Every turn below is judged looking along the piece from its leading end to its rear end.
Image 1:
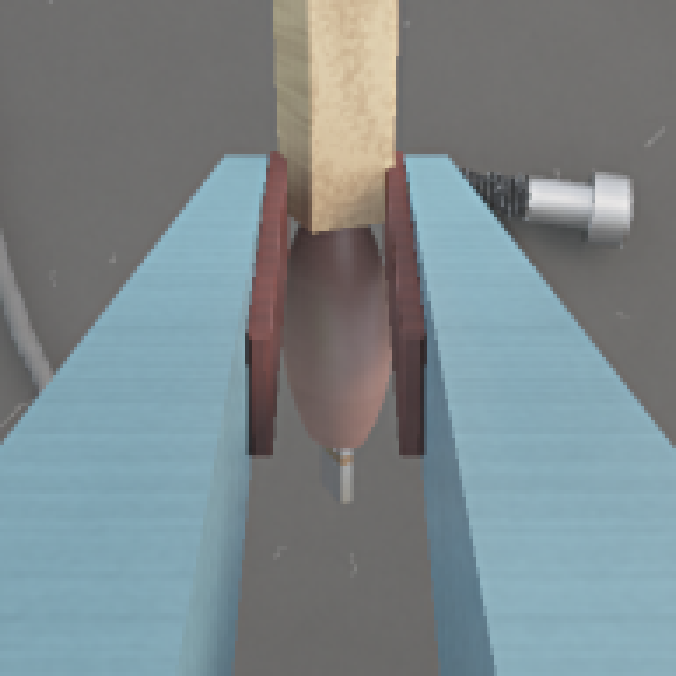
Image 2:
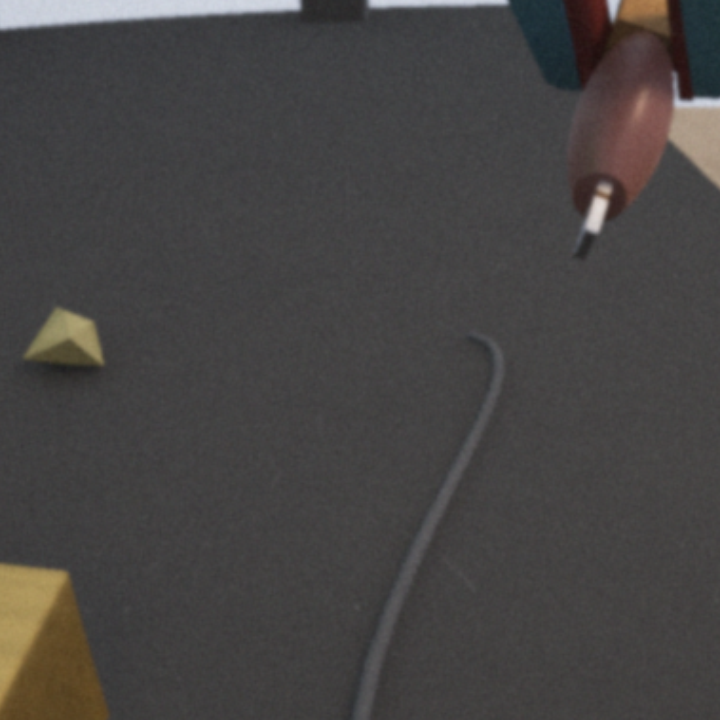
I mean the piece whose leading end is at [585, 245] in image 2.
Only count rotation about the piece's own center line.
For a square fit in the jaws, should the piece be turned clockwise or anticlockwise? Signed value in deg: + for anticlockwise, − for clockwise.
23.0
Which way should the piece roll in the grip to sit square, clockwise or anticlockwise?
Anticlockwise
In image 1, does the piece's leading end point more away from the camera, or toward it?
Away
